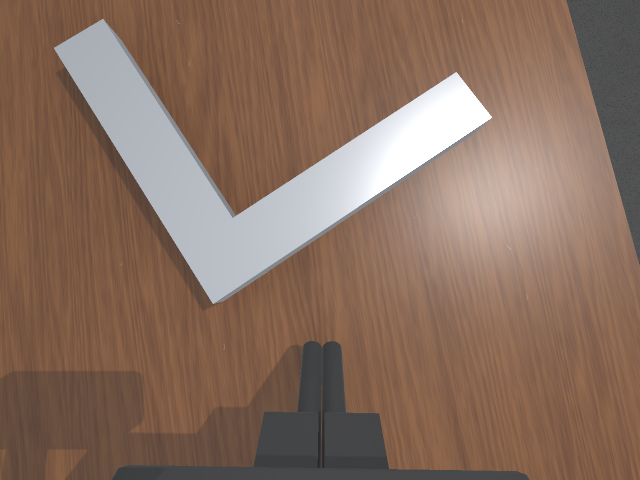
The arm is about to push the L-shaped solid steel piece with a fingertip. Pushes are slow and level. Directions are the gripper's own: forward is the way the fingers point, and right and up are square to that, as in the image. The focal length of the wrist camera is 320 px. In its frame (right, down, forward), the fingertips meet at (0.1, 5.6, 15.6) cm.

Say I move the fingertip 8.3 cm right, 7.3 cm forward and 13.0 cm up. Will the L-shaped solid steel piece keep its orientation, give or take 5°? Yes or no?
No

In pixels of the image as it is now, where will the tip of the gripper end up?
(478, 69)

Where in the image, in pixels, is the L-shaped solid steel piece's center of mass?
(254, 165)

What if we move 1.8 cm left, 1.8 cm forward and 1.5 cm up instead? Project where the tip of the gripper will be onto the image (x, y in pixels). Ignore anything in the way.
(288, 308)
